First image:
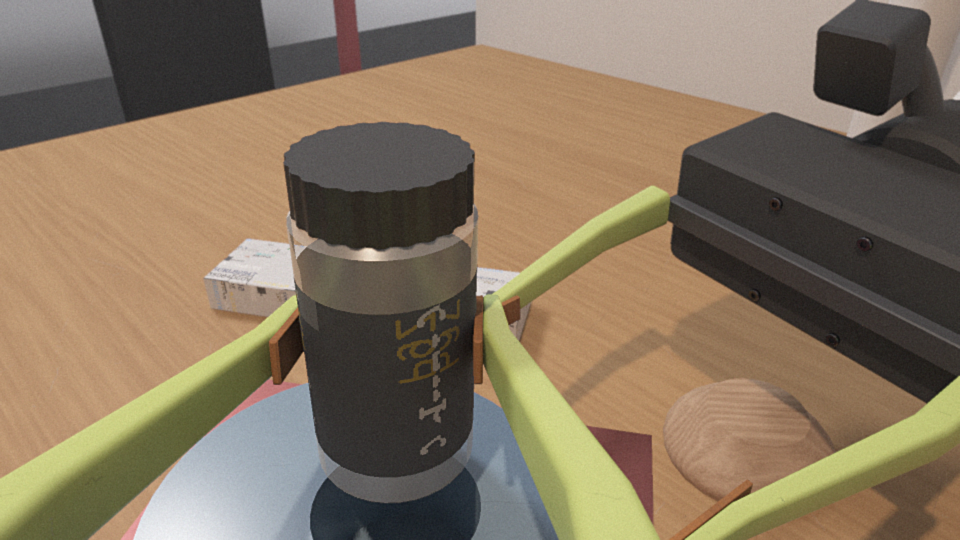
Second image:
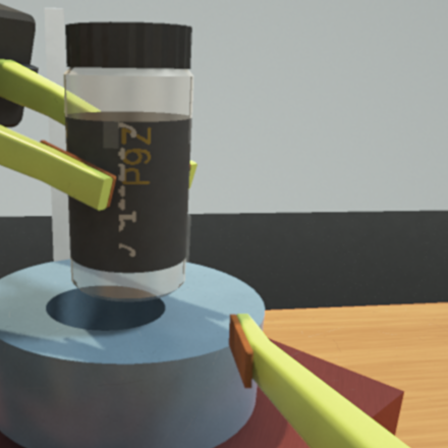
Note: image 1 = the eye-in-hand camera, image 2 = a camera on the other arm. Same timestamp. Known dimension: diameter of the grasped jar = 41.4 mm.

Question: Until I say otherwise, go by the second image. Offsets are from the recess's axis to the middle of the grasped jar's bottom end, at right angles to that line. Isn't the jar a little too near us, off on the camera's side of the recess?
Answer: Yes
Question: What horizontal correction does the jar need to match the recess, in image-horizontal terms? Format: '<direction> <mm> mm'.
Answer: left 8 mm
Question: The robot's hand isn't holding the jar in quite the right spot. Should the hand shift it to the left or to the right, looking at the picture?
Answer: It should shift it to the left.
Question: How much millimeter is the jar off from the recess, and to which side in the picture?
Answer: 8 mm to the right
